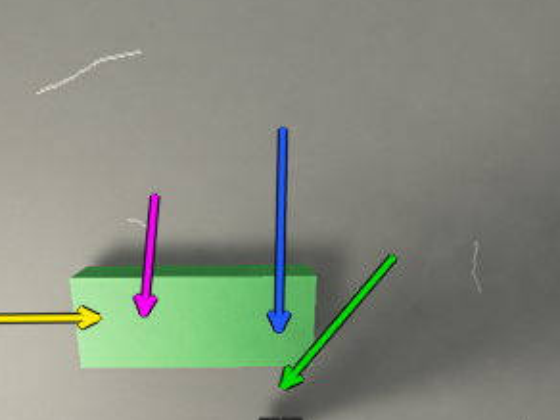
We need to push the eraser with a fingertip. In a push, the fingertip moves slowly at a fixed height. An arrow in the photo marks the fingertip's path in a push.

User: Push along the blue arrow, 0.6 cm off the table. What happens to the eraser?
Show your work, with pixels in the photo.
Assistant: The push goes from (282, 130) to (278, 329).
In the photo, it goes mostly down.
The center of mass is at (197, 315).
The push's line passes right of the center of mass.
Pushing down, right of the center of mass, turns it clockwise.
Answer: It slides, and turns clockwise by about 30° (seen from above).
